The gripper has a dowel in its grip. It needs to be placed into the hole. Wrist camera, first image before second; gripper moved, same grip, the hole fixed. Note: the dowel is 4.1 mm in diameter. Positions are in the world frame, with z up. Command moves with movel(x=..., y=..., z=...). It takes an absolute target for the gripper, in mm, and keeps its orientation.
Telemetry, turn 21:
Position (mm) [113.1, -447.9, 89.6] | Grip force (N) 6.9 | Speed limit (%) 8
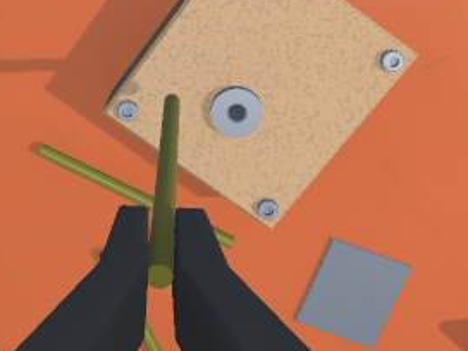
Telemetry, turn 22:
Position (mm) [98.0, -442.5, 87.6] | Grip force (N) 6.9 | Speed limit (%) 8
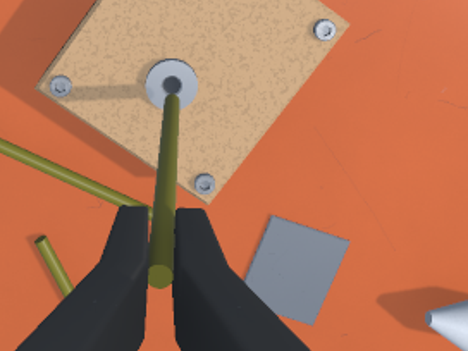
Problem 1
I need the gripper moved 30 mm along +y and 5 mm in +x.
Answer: movel(x=103.0, y=-412.5, z=87.6)
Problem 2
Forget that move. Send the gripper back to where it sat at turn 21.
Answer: movel(x=113.1, y=-447.9, z=89.6)
